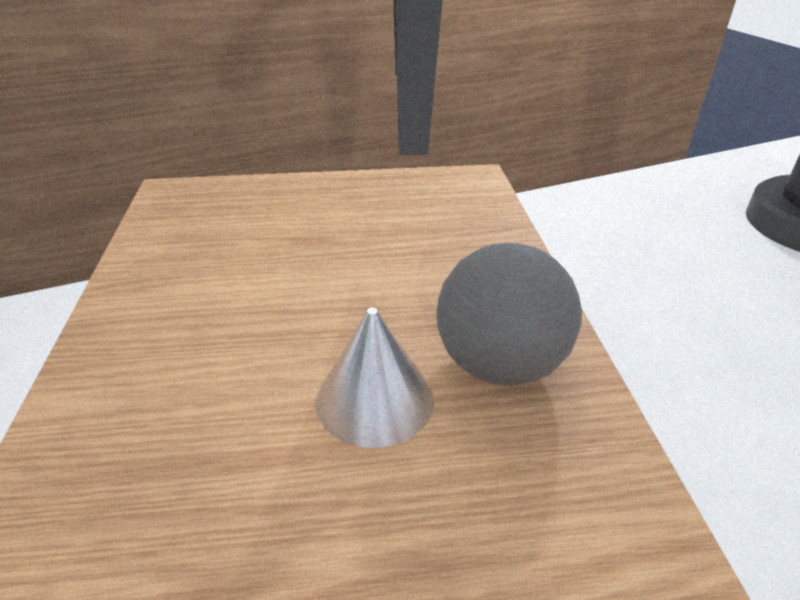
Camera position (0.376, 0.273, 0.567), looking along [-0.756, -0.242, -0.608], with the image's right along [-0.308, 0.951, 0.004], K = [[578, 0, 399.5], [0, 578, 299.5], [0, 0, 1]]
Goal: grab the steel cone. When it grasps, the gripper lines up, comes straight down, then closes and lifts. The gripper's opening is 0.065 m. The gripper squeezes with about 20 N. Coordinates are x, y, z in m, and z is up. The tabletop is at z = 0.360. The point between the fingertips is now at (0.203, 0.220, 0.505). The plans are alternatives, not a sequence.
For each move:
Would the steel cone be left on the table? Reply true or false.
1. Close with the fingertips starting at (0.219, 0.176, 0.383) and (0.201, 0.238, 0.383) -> true
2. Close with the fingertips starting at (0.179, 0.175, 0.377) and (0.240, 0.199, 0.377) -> true
